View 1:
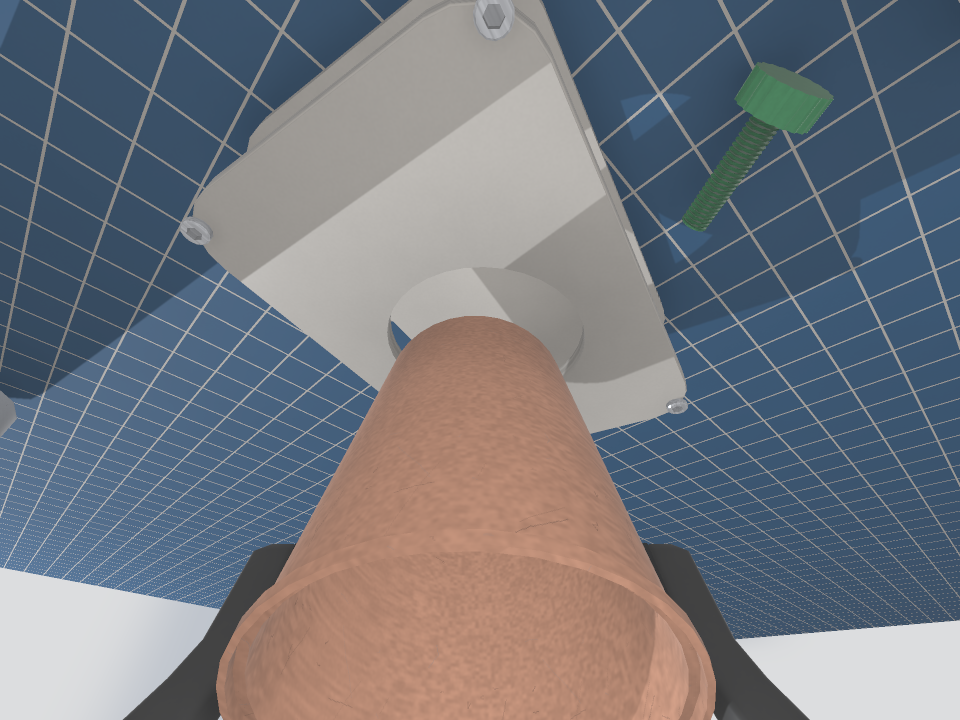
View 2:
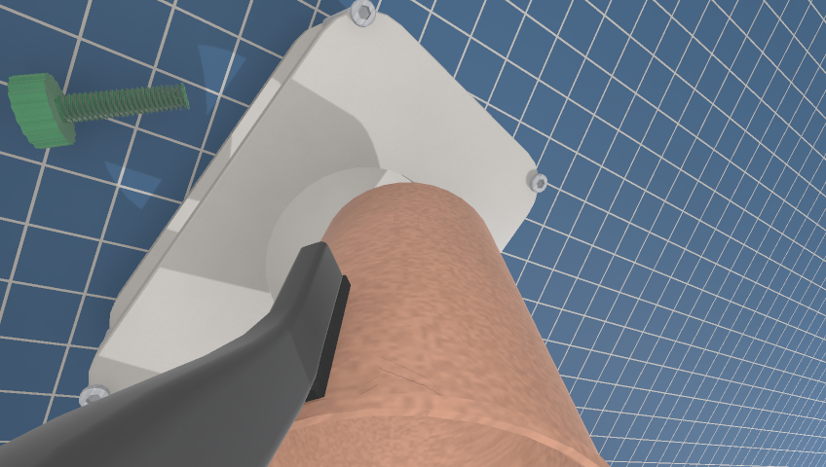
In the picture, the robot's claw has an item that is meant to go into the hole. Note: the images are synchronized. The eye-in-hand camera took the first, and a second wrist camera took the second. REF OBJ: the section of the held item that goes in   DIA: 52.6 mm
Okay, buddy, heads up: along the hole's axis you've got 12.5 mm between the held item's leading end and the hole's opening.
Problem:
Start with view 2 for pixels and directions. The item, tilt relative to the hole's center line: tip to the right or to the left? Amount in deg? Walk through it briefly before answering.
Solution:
Tip at (407, 265)
50 mm back along its center line: (405, 388)
If it were straight, that would be at (506, 354)
The difference has a component of 92.5 px to the left
At about 4.51 px/mm, that's 92.5 / 4.51 = 20.5 mm
Its rear end leans asin(20.5 / 50) = 24° that way, so its tip points to the right
Final answer: Right, 24°
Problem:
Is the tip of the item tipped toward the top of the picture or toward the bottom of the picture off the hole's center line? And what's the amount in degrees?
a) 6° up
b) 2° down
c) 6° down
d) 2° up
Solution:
a
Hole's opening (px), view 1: (485, 346)
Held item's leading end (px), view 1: (475, 398)
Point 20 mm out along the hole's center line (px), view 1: (482, 400)
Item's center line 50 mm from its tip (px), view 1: (472, 522)
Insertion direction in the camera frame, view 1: [0.05, -0.77, 0.64]
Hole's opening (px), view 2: (362, 259)
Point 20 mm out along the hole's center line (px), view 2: (385, 285)
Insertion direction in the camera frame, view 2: [-0.41, -0.30, 0.86]
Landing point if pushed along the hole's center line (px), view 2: (392, 251)
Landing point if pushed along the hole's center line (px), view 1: (477, 366)
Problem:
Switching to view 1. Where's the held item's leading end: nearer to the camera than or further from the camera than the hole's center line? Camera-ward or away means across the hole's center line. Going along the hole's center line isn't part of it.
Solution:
Further
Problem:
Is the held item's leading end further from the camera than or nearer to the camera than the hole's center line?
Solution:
Further
